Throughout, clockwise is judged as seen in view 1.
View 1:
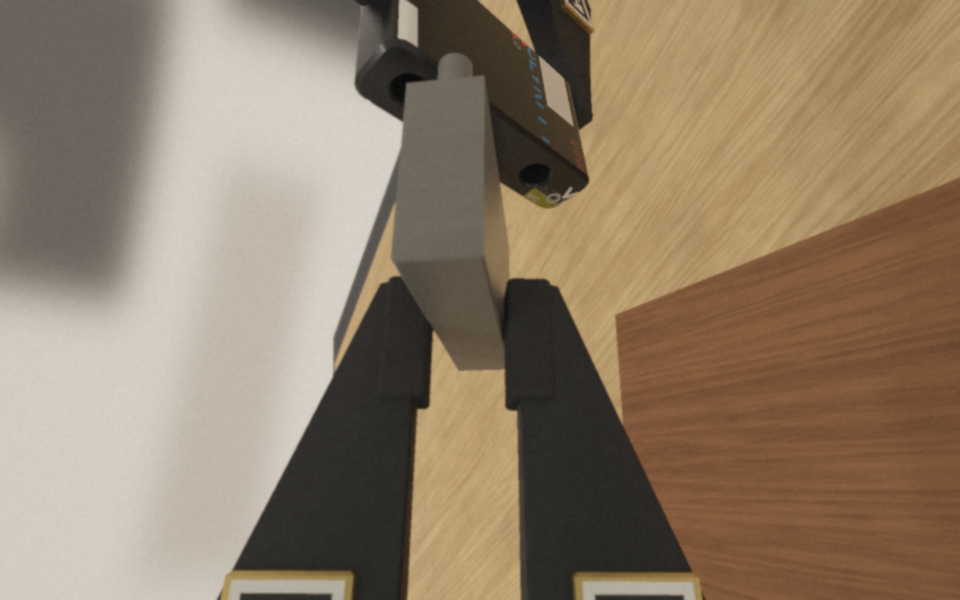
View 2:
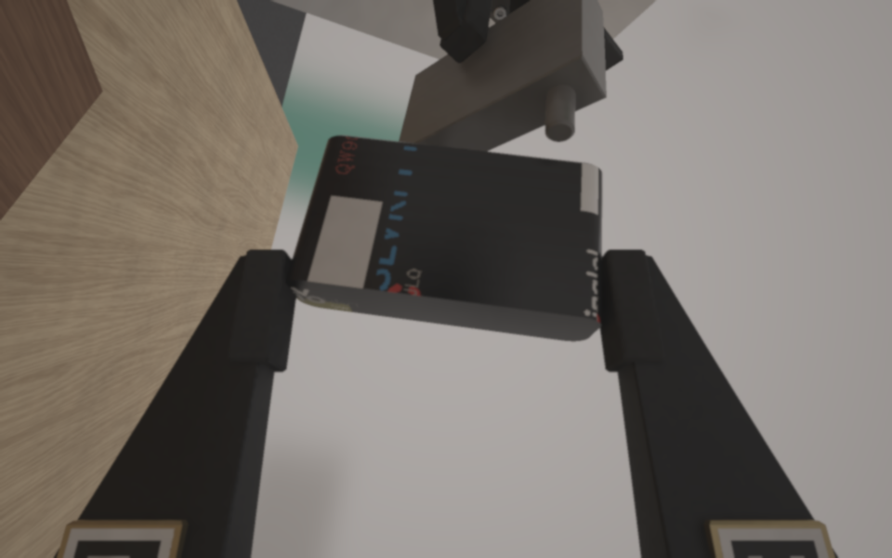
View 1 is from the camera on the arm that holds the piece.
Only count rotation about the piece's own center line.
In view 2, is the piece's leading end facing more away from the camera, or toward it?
toward

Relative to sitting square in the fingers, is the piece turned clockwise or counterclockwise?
counterclockwise
